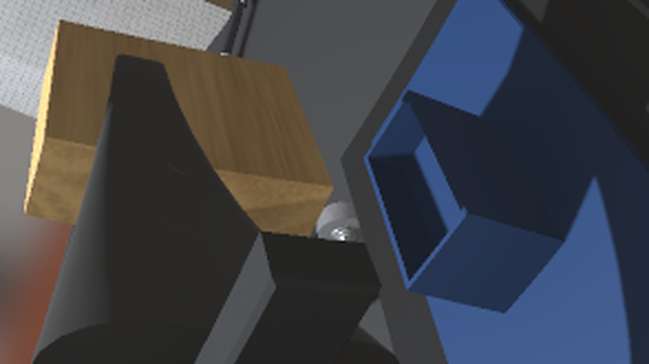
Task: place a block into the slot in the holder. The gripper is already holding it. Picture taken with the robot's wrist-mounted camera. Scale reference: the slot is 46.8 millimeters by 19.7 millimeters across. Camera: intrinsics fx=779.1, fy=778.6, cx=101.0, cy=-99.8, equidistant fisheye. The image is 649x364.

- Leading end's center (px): [292, 155]
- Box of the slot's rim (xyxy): [367, 96, 461, 281]
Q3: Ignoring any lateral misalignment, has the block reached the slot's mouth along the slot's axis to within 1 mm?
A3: No
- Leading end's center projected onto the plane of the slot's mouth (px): [415, 195]
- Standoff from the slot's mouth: 32 mm
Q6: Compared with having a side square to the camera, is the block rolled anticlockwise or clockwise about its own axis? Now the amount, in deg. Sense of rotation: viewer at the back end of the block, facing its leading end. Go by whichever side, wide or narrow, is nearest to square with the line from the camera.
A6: 33 degrees clockwise
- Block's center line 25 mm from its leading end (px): [178, 135]
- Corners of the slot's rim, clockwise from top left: [406, 96], [461, 213], [409, 281], [367, 157]
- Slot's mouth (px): [409, 182]
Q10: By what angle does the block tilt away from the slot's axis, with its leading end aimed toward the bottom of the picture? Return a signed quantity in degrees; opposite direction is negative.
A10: -9
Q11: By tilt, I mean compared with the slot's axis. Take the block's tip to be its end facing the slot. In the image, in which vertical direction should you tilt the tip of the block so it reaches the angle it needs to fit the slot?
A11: Down
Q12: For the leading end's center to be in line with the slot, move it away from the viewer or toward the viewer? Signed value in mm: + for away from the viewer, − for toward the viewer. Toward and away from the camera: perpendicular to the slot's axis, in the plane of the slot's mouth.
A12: 5
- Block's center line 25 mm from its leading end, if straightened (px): [184, 116]
